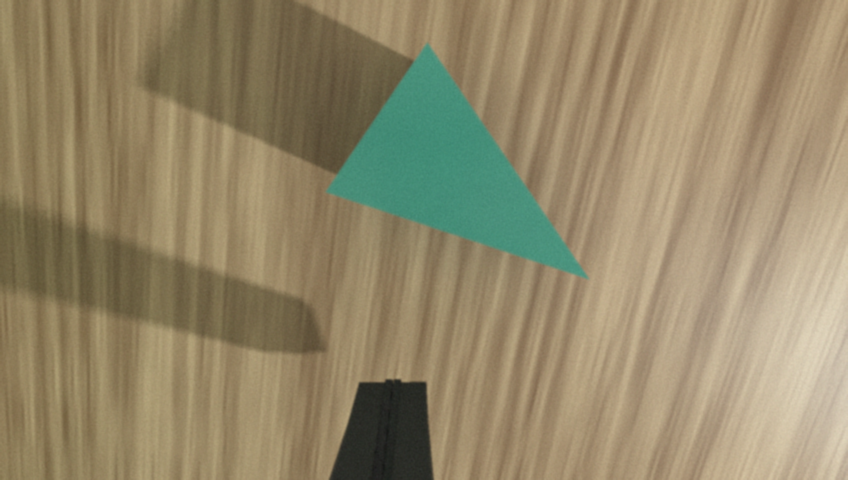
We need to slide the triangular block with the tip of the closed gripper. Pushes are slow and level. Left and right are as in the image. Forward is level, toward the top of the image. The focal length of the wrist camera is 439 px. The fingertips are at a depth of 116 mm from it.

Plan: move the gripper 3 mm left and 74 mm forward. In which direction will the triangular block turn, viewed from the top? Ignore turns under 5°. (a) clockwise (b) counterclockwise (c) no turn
a

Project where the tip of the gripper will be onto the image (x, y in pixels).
(374, 109)

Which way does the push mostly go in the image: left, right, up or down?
up

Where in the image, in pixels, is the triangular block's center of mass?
(446, 171)

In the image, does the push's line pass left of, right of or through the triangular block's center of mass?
Left of it
